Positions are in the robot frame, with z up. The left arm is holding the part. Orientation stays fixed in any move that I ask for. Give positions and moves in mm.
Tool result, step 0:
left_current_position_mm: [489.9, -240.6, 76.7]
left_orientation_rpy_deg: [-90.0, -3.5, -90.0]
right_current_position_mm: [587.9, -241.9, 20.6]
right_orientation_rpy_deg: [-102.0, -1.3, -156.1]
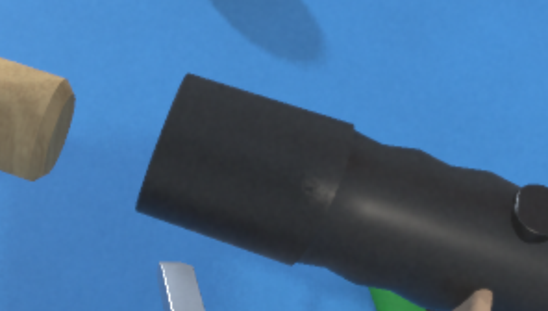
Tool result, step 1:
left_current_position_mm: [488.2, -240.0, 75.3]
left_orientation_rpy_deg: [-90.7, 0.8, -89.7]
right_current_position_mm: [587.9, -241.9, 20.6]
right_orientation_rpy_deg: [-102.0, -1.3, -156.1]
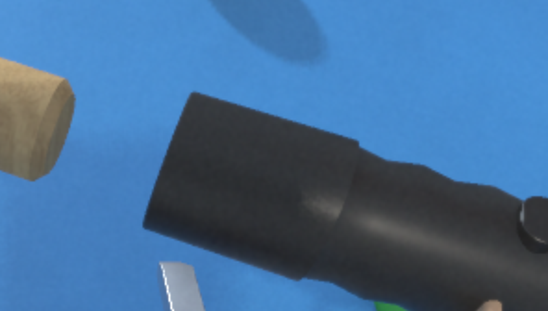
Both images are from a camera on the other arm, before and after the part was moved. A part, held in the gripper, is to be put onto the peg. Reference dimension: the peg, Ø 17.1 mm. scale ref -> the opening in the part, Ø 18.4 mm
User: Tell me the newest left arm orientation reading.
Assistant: [-90.7, 0.8, -89.7]
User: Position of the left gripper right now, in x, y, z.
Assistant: [488.2, -240.0, 75.3]
